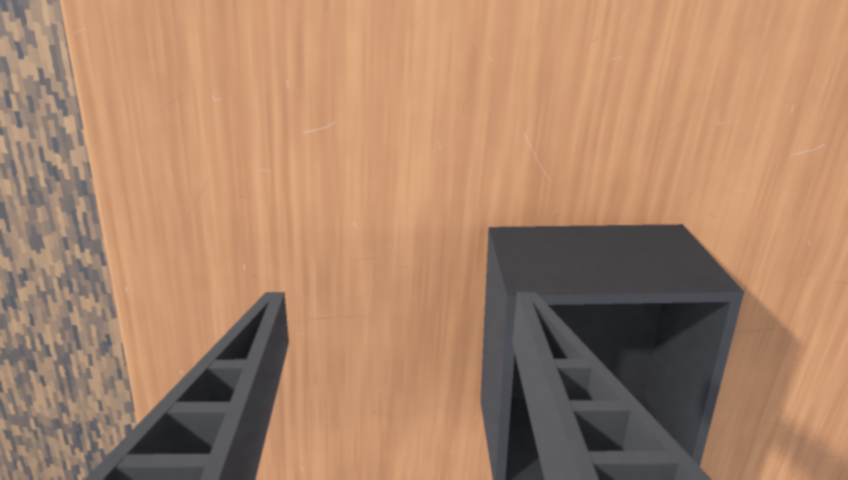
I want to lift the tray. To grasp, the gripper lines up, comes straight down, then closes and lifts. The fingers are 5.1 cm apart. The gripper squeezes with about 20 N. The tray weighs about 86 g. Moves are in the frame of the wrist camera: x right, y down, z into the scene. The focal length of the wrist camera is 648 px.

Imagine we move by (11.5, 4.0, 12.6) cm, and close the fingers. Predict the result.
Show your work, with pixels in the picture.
Open fingertips: (627, 377) and (747, 377)
Their height above the table: 3.4 cm
Way in: clear.
The fingers overlap it by 2.2 cm from their tips.
Width at the pads: 0.3 cm
Once gripped, the pads press on it head-on.
Weight: about 86 g
Center of mass: (587, 348), 4.1 cm horizontally from the middle of where it's gripped
The pads can hold that.
Answer: It's held firmly, and lifts cleanly.
